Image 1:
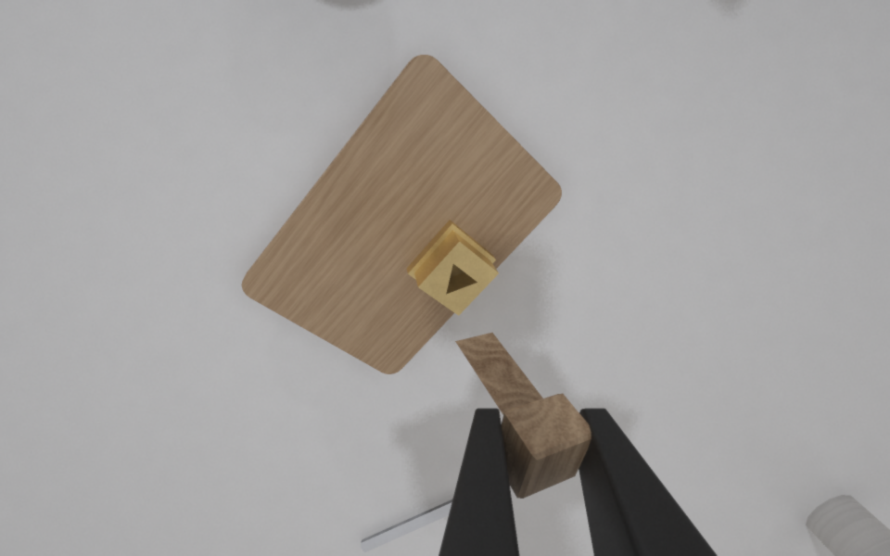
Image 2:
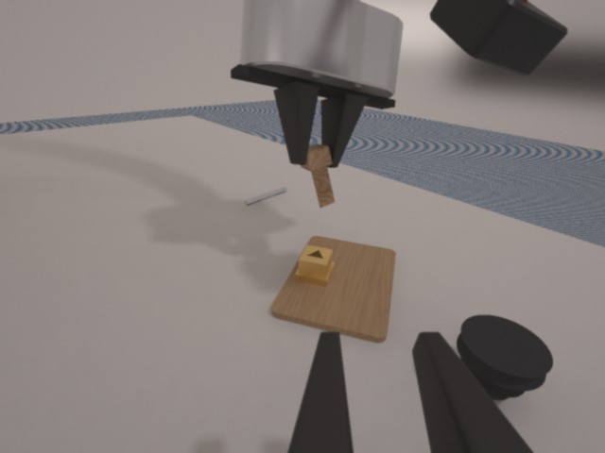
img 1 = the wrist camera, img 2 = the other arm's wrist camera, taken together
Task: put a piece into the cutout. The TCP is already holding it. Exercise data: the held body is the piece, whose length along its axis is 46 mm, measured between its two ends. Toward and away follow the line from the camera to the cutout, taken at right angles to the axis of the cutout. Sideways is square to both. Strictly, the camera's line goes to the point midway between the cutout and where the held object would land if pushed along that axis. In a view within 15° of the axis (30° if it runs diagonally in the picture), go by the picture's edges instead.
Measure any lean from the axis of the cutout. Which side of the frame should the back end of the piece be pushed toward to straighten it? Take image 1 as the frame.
Left
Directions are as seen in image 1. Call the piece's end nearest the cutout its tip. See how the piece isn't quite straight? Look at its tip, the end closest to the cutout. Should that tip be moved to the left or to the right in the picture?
Right
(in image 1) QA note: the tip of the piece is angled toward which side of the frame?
Left
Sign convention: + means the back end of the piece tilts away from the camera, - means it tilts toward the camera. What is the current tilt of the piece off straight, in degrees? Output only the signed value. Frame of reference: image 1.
+14
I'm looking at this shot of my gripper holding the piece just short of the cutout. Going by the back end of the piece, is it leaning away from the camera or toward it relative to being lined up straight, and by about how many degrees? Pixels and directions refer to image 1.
Away from the camera, 14°
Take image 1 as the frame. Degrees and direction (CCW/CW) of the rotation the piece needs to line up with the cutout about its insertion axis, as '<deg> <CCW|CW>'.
39 CW
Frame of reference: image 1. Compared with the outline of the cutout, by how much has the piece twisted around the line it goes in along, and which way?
Anticlockwise, 39°.
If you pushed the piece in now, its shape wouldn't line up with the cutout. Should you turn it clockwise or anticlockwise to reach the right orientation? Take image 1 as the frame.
Turn it clockwise.
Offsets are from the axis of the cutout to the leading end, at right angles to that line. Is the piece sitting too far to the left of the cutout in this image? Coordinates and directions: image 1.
Yes
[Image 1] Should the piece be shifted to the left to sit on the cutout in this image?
No
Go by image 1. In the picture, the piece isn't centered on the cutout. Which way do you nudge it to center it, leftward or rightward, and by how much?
Rightward, 5.2 mm
